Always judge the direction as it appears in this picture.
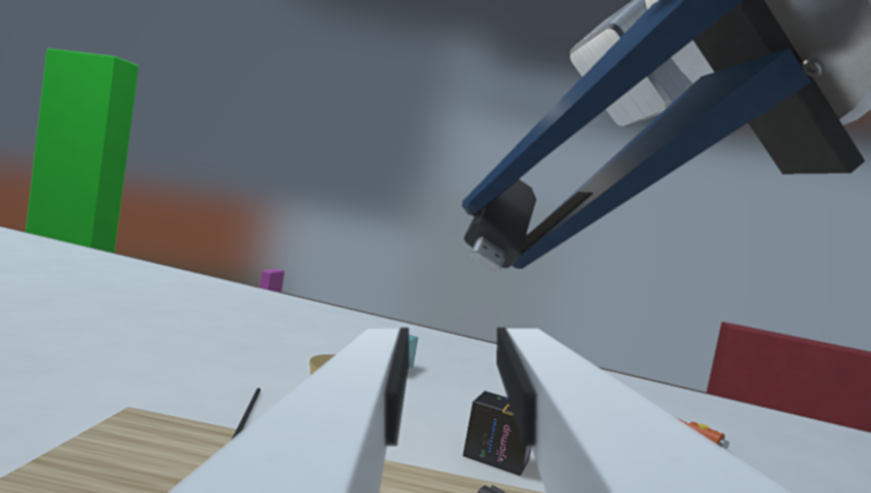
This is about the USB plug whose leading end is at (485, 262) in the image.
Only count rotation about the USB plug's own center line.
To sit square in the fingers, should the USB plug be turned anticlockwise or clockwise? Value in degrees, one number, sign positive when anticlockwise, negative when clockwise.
-17
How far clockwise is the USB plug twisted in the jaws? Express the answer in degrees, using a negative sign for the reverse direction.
-17
